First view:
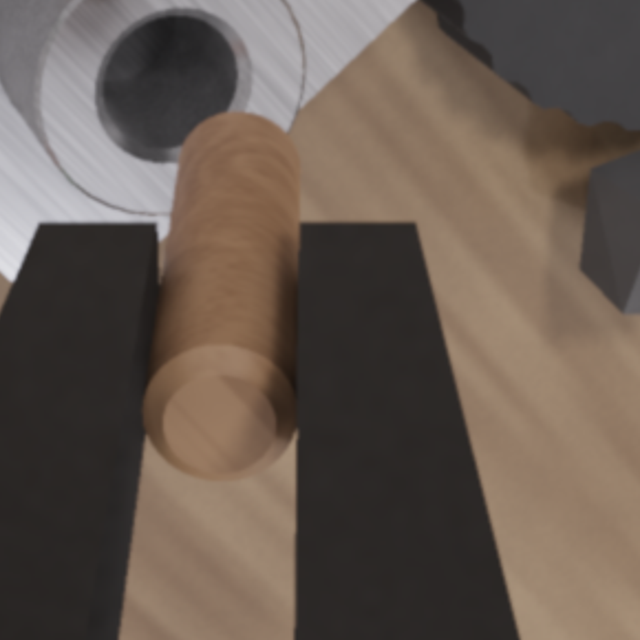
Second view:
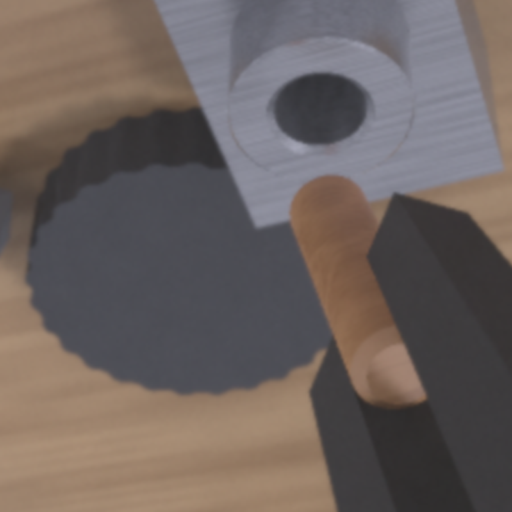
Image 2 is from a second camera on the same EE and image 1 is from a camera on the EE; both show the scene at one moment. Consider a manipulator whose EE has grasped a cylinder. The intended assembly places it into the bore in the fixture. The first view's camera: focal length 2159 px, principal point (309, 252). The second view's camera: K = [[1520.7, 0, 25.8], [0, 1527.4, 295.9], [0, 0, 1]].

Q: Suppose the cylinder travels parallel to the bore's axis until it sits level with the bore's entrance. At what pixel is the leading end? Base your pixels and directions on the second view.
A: (324, 113)
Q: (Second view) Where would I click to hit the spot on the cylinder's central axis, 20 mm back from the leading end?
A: (362, 287)
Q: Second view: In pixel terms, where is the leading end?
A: (326, 206)
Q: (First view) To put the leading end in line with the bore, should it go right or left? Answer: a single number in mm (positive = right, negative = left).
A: 0.4
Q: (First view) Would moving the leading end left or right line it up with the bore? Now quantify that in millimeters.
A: 0.4 mm right
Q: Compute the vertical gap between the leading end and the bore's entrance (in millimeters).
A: 16.0
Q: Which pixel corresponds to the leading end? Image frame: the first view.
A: (239, 162)
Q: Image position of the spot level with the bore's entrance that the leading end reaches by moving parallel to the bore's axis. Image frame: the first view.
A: (169, 83)
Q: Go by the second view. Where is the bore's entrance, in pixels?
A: (320, 114)
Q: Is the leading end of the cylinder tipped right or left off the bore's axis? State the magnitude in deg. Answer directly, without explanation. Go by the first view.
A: 21° right
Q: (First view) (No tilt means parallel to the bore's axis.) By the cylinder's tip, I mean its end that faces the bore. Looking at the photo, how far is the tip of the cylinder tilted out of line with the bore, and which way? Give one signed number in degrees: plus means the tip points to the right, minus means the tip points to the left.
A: 21°
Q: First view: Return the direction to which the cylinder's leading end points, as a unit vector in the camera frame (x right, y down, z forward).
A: [0.00, -0.42, 0.91]
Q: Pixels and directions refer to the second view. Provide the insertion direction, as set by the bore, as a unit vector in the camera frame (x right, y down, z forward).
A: [0.12, -0.72, 0.69]
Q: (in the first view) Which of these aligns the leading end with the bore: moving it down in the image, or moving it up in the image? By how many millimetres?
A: 0.3 mm down
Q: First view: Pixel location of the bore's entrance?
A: (174, 86)
